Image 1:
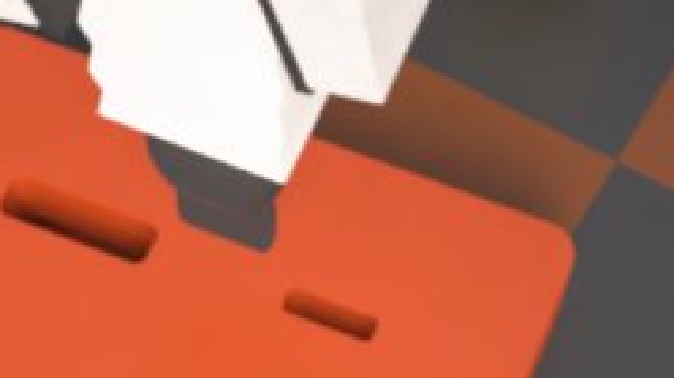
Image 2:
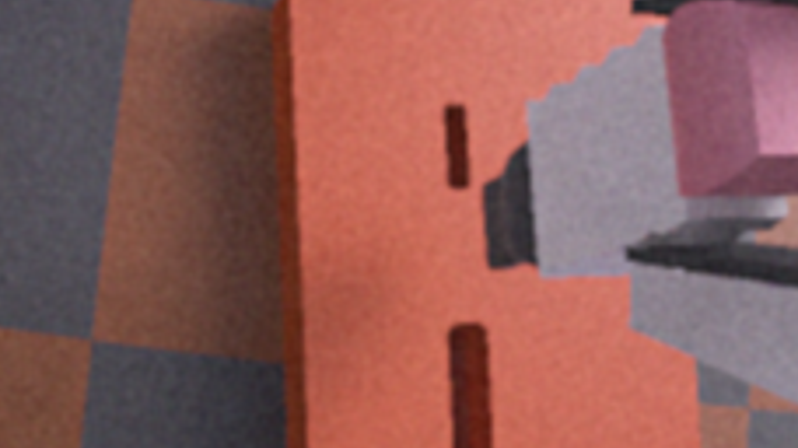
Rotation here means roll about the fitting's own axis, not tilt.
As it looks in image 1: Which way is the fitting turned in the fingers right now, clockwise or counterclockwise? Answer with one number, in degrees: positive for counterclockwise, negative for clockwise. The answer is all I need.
0

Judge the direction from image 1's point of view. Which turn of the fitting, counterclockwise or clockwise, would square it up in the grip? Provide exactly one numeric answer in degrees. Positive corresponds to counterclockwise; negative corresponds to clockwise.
0
